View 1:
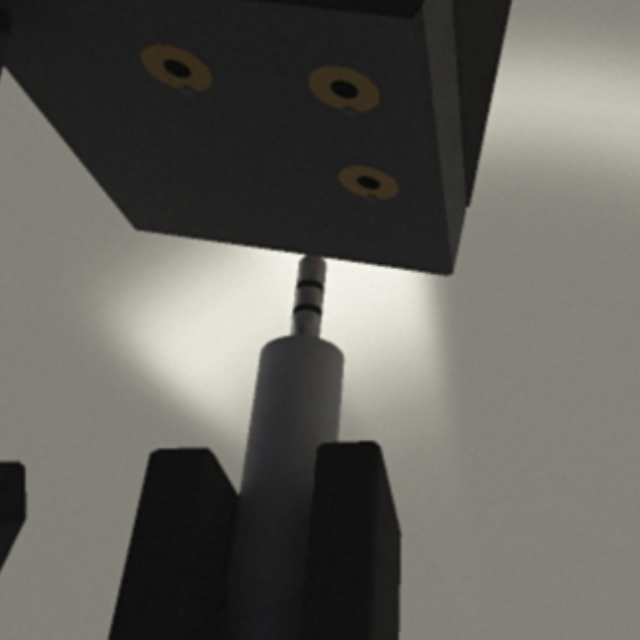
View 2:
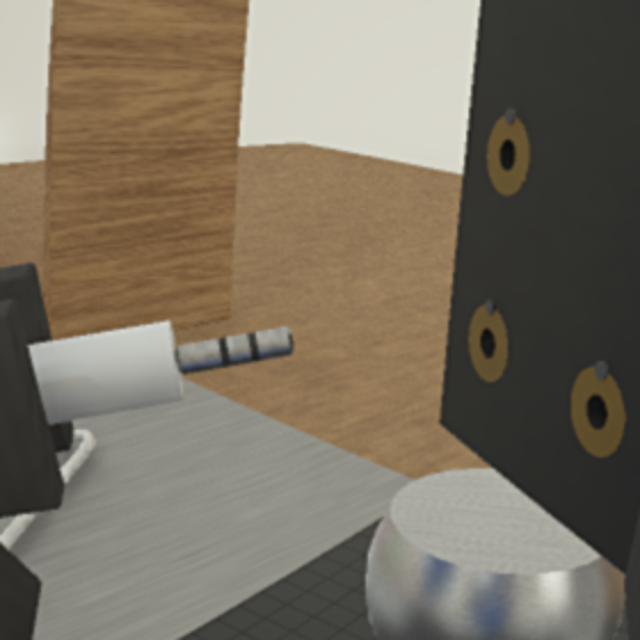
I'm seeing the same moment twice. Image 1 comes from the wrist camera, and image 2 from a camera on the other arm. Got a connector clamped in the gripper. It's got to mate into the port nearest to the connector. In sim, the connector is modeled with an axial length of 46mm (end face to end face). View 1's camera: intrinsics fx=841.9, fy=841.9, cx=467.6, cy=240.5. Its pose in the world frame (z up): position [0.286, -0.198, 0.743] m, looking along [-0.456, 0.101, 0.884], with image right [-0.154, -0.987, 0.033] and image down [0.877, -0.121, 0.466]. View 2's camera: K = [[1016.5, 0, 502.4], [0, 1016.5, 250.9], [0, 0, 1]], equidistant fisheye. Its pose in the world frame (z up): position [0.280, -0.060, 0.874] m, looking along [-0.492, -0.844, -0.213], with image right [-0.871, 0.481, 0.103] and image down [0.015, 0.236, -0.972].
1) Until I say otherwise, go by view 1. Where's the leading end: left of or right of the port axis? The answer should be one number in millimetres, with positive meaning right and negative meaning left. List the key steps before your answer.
Leading end at (313, 260), port at (344, 89)
Gap along the axis ≈ 25.5 mm
Pushed straight in, it lands at (361, 97)
Its miss has a component of 18.4 px right
Scale that way ≈ 7.39 px/mm
Offset = 18.4 / 7.39 = 2.5 mm
Final answer: 2.5

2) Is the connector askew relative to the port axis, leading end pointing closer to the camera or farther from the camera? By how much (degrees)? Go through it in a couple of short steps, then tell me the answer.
If it were straight, the connector would be seen about 67° from end-on
It's seen about 52° from end-on
Its rear end leans 67 - 52 = 15° closer to the camera, so its leading end points farther from the camera
Final answer: farther, 15°

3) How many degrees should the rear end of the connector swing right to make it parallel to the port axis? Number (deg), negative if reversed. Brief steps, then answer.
Leading end at (313, 260)
30 mm back along its center line: (287, 493)
If it were straight, that would be at (241, 506)
The difference has a component of 38.6 px right
At about 9.64 px/mm, that's 38.6 / 9.64 = 4.0 mm
Its rear end leans asin(4.0 / 30) = 8° that way, so its leading end points left
Final answer: -8
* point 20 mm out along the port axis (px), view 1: (305, 214)
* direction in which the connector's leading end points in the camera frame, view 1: [-0.03, -0.77, 0.63]
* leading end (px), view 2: (292, 340)
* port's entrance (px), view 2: (488, 343)
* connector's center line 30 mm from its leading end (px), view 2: (46, 383)
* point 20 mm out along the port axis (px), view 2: (342, 353)
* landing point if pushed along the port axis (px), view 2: (480, 328)

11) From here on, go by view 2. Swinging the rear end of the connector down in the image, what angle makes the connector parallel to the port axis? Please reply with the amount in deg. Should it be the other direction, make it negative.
-7

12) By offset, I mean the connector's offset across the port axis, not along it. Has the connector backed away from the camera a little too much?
Yes

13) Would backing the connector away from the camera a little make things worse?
Yes

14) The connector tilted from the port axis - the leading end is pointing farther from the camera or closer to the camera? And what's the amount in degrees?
closer, 15°
